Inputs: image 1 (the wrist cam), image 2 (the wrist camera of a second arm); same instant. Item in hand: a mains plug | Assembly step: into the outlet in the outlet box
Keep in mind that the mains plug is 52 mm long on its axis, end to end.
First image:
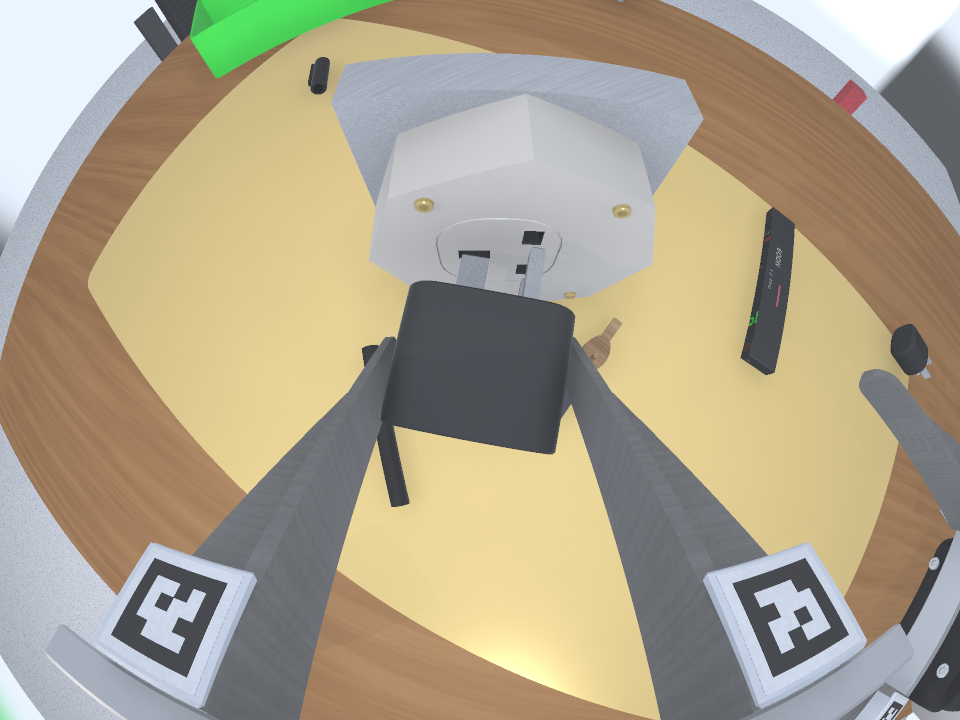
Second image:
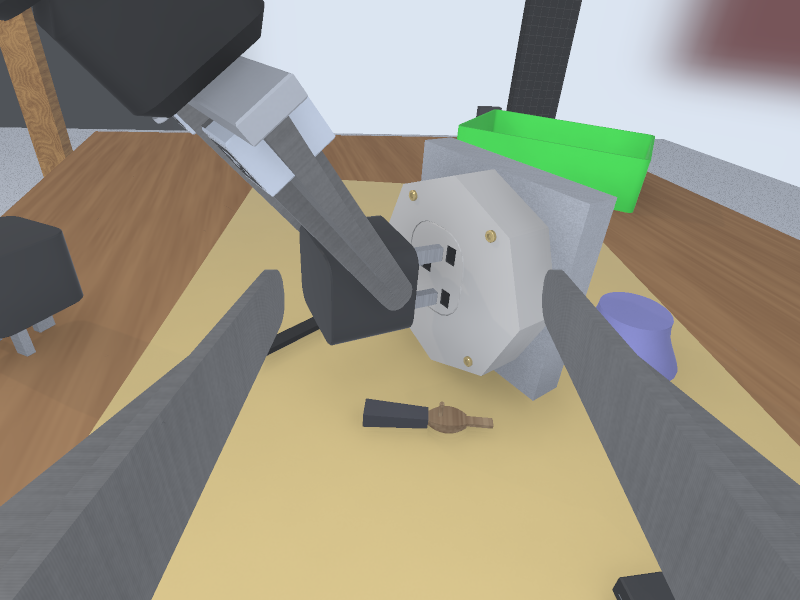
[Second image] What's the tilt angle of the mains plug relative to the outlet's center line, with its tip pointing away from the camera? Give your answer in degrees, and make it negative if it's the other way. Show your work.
Tip at [428, 264]
50 mm back along its center line: [320, 283]
If it were straight, that would be at [329, 293]
The difference has a component of 7.8 px farther from the camera
At about 1.01 px/mm, that's 7.8 / 1.01 = 7.7 mm
Its rear end leans asin(7.7 / 50) = 9° that way, so its tip points closer to the camera
Final answer: -9
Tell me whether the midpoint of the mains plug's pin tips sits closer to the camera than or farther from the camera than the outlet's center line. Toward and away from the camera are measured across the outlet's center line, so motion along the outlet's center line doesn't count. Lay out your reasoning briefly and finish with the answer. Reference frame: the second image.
The second image: tip at [428, 264], outlet at [434, 268]
The first image: tip at [500, 262], outlet at [498, 254]
Let g be the gap along the axis, d the offset away from the second image's camera, and s the offset downward in the second image
s ≈ -2.6 mm
In the second image it looks 2.2 mm out along the axis: 0.8 g + 0.6 d = 2.2
In the first image it looks 0.6 mm across the axis (right is positive): -0.85 d + 0.53 s = 0.6
Solving: g = 4.5 mm, d = -2.3 mm
Final answer: Closer
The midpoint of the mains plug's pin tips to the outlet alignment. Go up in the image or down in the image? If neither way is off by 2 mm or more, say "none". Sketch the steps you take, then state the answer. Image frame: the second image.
Tip at [428, 264], outlet at [434, 268]
Gap along the axis ≈ 4.5 mm
Pushed straight in, it lands at [435, 262]
Its miss has a component of 5.7 px up in the image
Scale that way ≈ 2.18 px/mm
Offset = 5.7 / 2.18 = 2.6 mm
Final answer: Down
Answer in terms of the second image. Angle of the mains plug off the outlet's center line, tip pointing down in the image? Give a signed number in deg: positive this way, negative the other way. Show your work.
Tip at [428, 264]
50 mm back along its center line: [320, 283]
If it were straight, that would be at [329, 293]
The difference has a component of 12.5 px up in the image
At about 2.5 px/mm, that's 12.5 / 2.5 = 5.0 mm
Its rear end leans asin(5.0 / 50) = 6° that way, so its tip points down in the image
Final answer: 6
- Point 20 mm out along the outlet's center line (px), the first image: [499, 314]
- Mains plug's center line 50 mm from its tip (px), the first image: [468, 429]
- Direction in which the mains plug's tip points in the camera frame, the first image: [0.18, -0.97, 0.18]
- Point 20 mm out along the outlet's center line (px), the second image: [399, 279]
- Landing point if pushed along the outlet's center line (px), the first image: [500, 249]
